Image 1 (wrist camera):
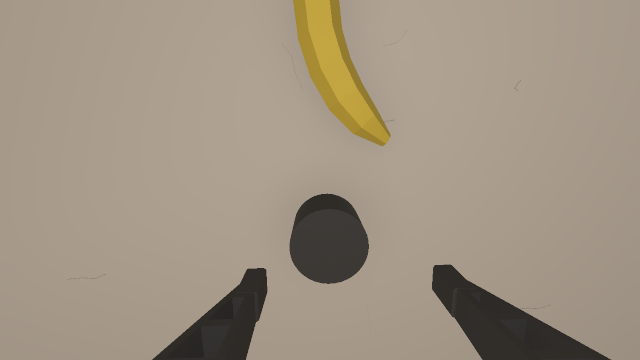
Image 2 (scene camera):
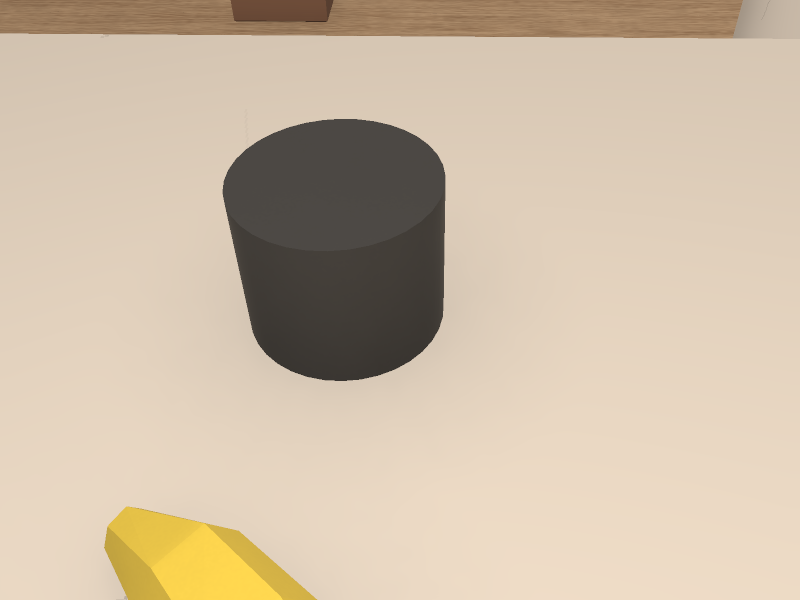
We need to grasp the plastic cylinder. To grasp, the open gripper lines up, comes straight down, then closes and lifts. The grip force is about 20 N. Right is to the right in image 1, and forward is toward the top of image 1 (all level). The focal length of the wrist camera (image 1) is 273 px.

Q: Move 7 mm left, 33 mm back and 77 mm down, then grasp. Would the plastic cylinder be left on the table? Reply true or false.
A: true

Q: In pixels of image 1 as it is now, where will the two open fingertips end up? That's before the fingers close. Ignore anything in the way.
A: (278, 264) and (375, 262)

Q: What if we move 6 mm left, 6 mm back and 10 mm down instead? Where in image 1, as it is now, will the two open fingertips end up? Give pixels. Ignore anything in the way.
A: (258, 279) and (408, 276)

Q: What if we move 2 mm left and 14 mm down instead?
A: (268, 264) and (415, 261)

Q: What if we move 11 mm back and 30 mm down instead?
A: (277, 269) and (407, 267)

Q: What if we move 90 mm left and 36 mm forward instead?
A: (36, 200) and (215, 197)
